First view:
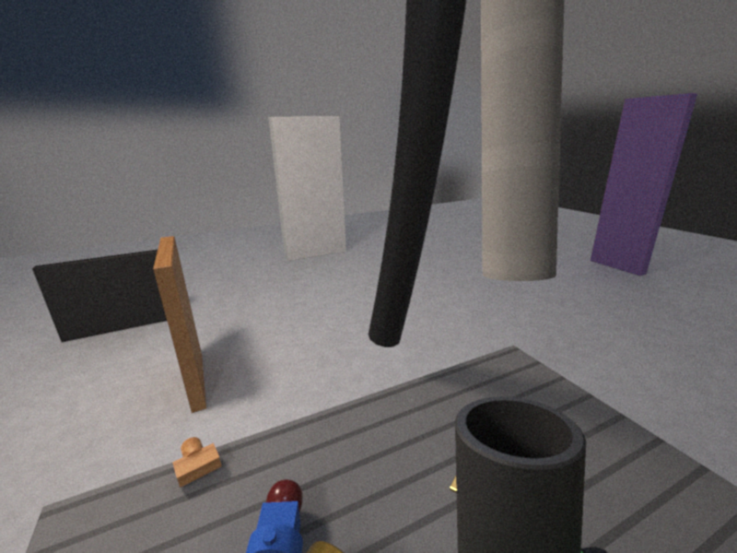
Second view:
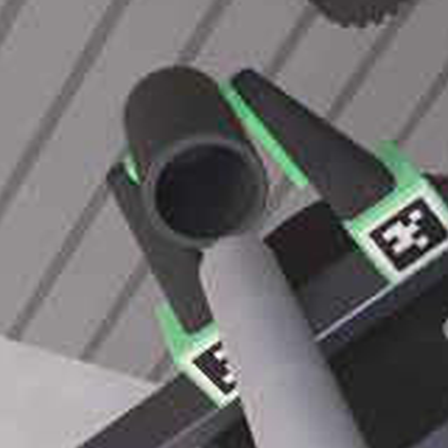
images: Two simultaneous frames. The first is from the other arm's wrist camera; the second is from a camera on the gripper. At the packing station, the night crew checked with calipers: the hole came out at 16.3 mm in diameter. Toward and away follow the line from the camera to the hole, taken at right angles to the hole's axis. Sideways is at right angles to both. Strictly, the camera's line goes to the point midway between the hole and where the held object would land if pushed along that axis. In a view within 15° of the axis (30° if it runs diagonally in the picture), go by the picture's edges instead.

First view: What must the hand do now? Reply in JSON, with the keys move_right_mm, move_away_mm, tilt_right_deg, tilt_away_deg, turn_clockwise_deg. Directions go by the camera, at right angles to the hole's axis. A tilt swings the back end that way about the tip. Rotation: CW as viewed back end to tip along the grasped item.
{"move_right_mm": 0.0, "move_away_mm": 0.0, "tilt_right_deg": 0, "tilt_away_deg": 0, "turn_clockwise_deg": 0}

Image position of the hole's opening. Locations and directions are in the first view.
(516, 425)

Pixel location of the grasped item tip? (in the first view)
(518, 274)

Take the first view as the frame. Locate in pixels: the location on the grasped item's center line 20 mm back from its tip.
(519, 137)

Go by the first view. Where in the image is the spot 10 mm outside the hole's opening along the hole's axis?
(517, 368)

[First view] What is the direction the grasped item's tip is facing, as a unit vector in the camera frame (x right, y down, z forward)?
[0.06, 0.98, 0.17]

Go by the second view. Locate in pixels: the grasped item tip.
(238, 269)

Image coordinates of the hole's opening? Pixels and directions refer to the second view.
(206, 192)

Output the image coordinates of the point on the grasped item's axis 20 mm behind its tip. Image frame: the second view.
(271, 351)

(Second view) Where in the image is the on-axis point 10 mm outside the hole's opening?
(217, 220)

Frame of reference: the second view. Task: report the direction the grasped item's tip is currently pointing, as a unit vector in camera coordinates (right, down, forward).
[-0.06, -0.32, 0.95]

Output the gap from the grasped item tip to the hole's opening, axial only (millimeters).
25.3

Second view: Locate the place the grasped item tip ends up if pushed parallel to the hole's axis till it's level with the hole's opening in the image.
(206, 192)

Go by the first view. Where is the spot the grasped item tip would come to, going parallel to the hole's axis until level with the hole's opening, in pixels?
(516, 425)

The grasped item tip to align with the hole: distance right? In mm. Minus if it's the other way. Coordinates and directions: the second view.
0.0
